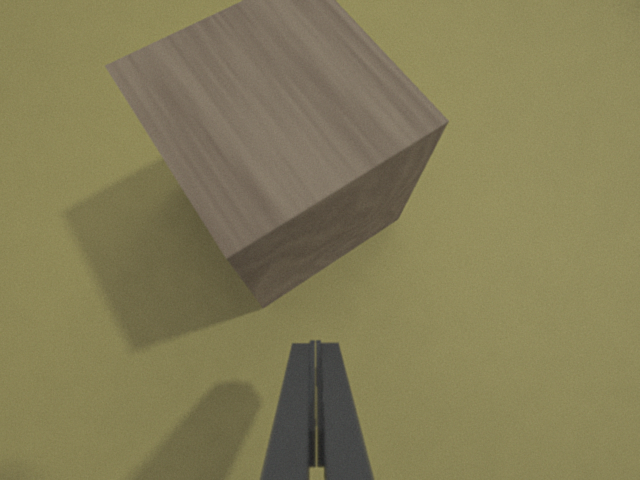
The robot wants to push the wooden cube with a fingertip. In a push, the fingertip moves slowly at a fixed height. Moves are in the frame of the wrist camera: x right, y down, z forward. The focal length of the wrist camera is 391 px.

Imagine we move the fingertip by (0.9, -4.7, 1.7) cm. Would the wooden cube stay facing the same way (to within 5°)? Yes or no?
No

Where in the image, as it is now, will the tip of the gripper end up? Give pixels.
(346, 183)

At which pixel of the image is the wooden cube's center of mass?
(282, 158)

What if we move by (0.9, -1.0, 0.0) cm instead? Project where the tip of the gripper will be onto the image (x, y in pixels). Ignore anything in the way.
(350, 314)
